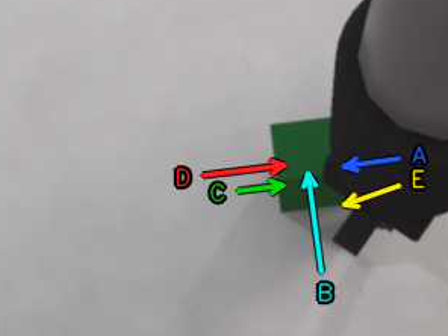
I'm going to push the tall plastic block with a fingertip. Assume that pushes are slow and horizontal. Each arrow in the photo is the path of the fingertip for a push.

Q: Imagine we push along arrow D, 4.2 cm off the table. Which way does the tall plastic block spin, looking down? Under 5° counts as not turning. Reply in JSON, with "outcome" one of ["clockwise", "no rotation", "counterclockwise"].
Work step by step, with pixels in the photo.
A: The push goes from (203, 175) to (284, 165).
In the photo, it goes mostly right.
The center of mass is at (319, 165). Projected to the push's height, it's at (320, 160).
The push's line passes through the center of mass.
Pushing right, through the center of mass, slides it with almost no turn.
Answer: {"outcome": "no rotation"}
